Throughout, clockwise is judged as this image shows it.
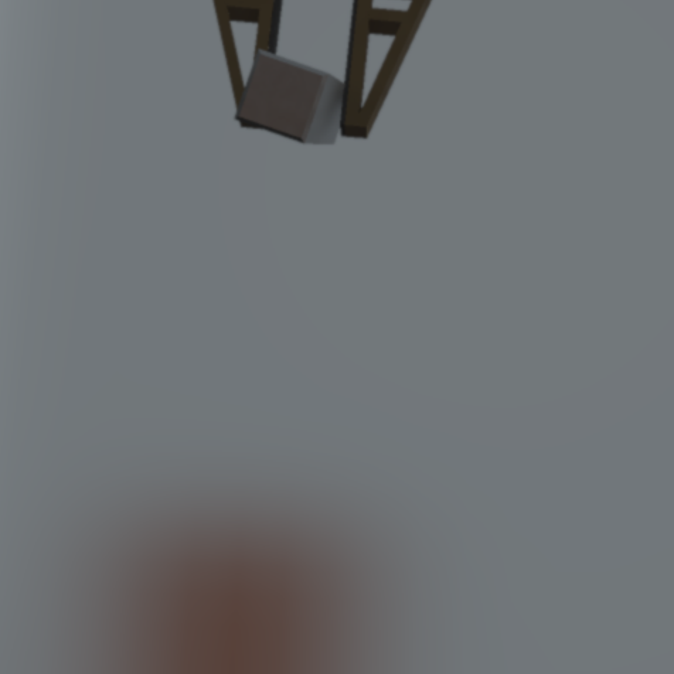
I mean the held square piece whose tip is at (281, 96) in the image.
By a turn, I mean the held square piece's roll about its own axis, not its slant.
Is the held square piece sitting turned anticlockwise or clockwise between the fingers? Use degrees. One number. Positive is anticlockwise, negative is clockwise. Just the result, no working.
-14
